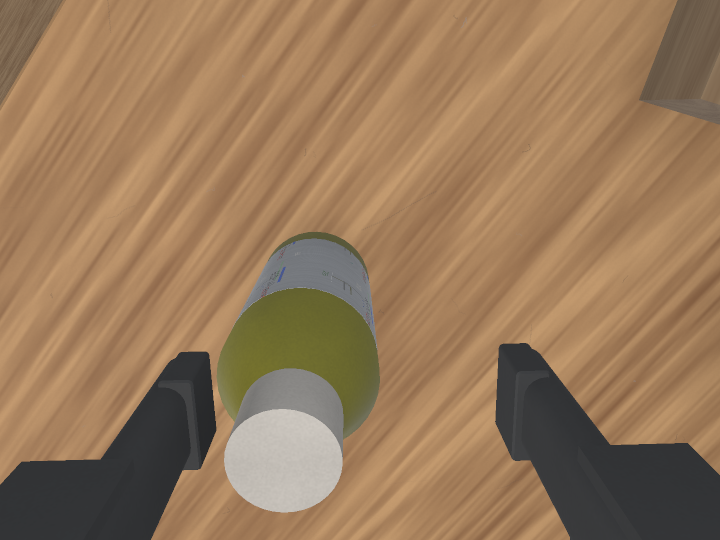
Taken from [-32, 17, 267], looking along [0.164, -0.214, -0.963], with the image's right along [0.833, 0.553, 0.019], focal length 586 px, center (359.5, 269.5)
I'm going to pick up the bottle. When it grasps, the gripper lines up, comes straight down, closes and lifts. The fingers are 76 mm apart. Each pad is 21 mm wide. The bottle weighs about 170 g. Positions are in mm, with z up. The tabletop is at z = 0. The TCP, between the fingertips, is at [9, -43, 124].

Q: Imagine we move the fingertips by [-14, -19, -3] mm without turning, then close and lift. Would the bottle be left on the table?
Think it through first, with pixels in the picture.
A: Open fingertips: [137, 414] and [412, 407]
Their height above the table: 120 mm
Way in: clear.
The fingers overlap it by 25 mm from their tips.
Width at the pads: 29 mm
Once gripped, the pads press on it about 15° from head-on.
Weight: about 170 g
Center of mass: [307, 331], 0 mm horizontally from the middle of where it's gripped
The pads can hold that.
Answer: No.
